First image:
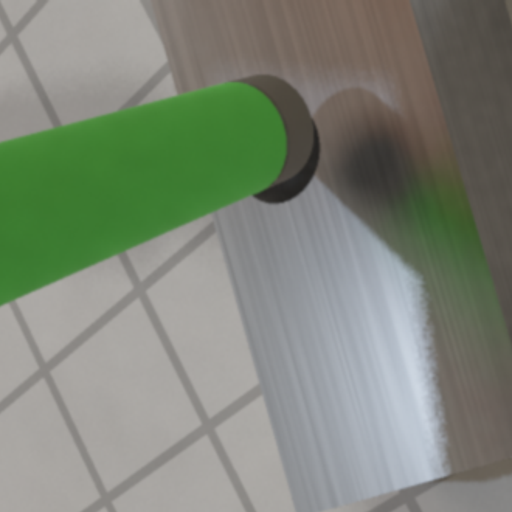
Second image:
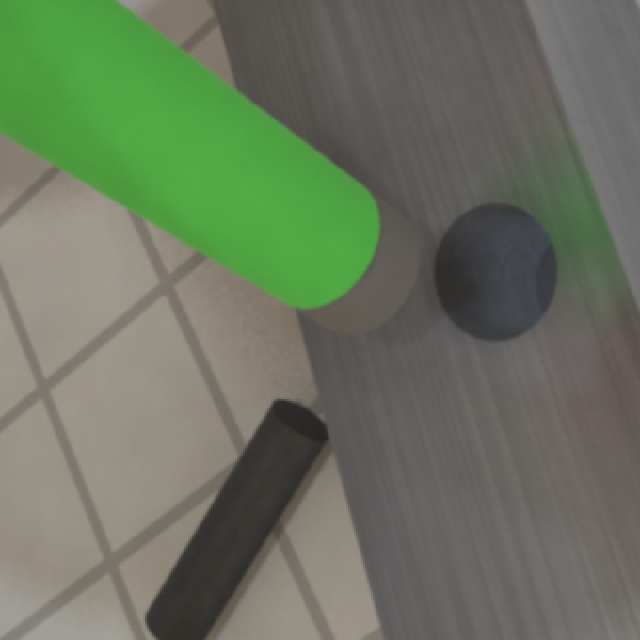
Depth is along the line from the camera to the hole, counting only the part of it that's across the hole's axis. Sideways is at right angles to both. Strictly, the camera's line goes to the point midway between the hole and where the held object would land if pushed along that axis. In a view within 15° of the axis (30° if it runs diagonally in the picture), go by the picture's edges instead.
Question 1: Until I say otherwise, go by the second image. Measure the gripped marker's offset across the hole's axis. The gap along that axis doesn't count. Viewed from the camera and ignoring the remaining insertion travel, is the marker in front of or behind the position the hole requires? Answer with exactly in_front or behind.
behind
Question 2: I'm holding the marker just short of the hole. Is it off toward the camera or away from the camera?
It's off away from the camera.
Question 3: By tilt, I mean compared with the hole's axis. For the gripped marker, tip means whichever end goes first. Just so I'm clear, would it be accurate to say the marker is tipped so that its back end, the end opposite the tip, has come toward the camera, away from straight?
No
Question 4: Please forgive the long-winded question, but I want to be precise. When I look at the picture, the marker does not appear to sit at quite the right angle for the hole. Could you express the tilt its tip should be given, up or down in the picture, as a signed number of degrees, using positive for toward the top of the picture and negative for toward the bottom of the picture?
+18°
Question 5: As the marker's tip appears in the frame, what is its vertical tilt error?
Tip tilted down
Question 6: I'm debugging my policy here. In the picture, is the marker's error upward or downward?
Downward
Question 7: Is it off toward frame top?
No
